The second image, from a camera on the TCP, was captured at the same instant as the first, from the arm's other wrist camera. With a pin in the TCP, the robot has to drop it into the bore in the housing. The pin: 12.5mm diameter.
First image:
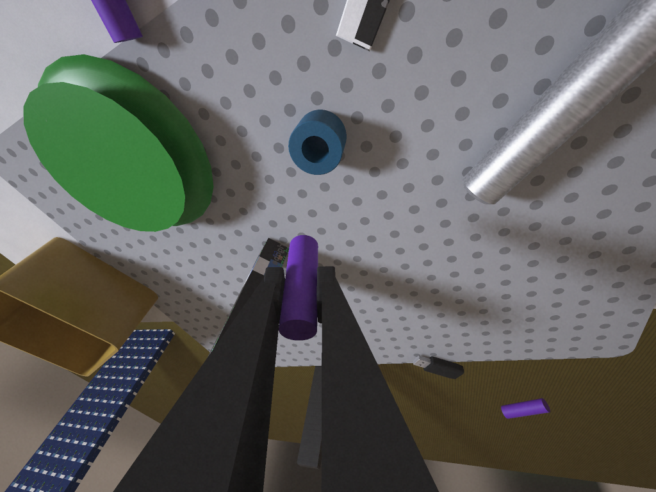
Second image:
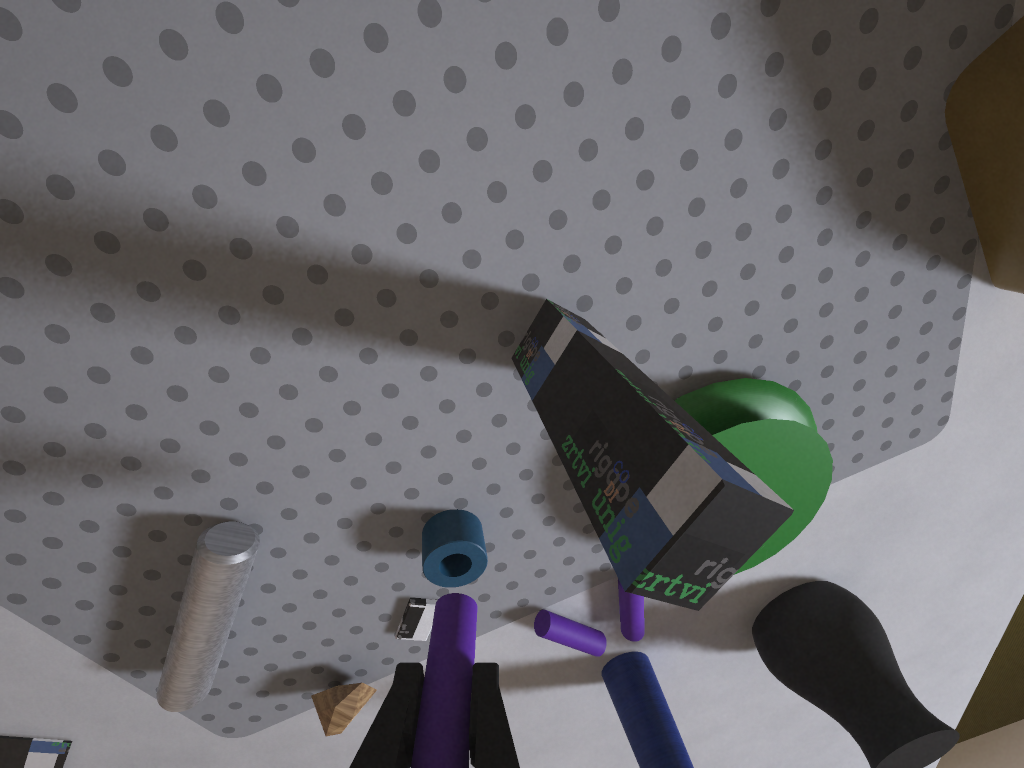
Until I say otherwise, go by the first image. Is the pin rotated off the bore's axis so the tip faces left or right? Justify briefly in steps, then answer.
Tip at (304, 245)
30 mm back along its center line: (300, 301)
If it were straight, that would be at (285, 301)
The difference has a component of 13.4 px right
At about 2.79 px/mm, that's 13.4 / 2.79 = 4.8 mm
Its back end leans asin(4.8 / 30) = 9° that way, so its tip points left
Answer: Left
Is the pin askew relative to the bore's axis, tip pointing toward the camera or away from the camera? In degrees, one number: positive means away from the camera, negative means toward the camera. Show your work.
Tip at (304, 245)
30 mm back along its center line: (300, 301)
If it were straight, that would be at (285, 301)
The difference has a component of 3.0 px toward the camera
At about 1.66 px/mm, that's 3.0 / 1.66 = 1.8 mm
Its back end leans asin(1.8 / 30) = 3° that way, so its tip points away from the camera
Answer: 3
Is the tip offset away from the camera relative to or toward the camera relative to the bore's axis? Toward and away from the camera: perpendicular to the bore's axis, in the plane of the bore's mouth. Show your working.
The first image: tip at (304, 245), bore at (315, 149)
The second image: tip at (456, 607), bore at (455, 565)
Let g be the gap along the axis, d the offset away from the first image's camera, and s the offset to the right in the first image
s ≈ 11.1 mm
In the first image it looks 37.9 mm out along the axis: 0.42 g + 0.9 d - 0.09 s = 37.9
In the second image it looks 11.3 mm out along the axis: 0.76 g - 0.6 d - 0.24 s = 11.3
Solving: g = 38.4 mm, d = 25.3 mm
Answer: Away
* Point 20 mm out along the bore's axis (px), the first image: (306, 168)
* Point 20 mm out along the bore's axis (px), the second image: (459, 610)
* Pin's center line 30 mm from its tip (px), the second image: (444, 725)
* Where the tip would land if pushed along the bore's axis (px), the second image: (448, 514)
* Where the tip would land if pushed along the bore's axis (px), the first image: (319, 199)
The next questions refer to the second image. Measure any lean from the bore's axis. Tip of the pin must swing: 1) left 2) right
1
